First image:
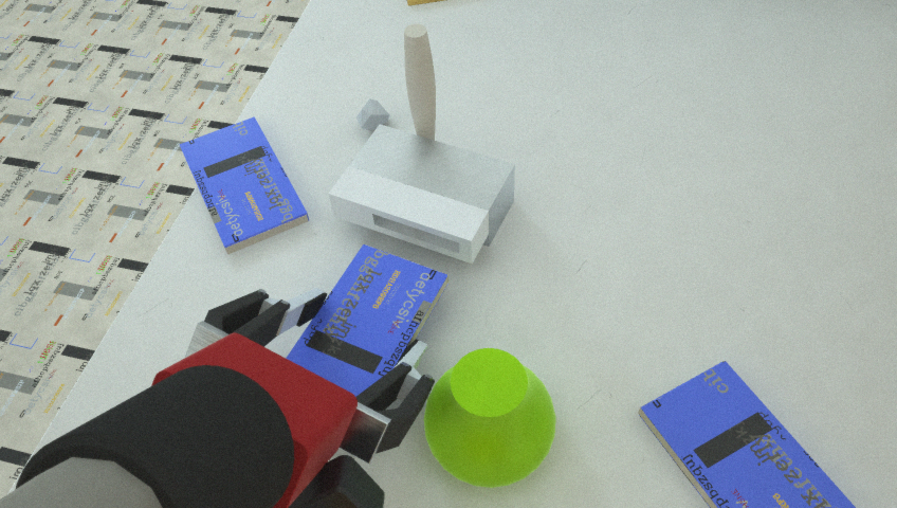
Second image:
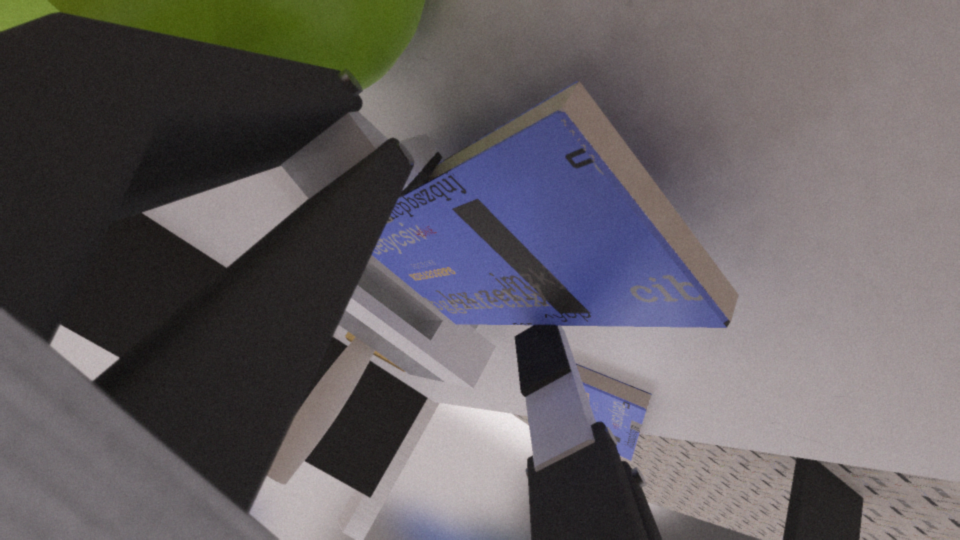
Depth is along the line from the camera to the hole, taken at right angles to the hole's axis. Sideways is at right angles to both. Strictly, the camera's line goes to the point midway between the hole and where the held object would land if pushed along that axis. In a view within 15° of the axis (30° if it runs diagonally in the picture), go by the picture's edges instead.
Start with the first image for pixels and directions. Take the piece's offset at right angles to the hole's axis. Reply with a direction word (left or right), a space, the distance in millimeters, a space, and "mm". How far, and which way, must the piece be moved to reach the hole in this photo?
left 4.9 mm
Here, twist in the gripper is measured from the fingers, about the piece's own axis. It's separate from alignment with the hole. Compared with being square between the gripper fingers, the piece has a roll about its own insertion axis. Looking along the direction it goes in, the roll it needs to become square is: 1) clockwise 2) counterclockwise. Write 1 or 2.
1
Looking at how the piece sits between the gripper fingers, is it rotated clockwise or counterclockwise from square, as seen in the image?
Counterclockwise
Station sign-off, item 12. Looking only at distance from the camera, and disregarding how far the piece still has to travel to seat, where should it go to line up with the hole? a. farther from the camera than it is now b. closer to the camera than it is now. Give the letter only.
b
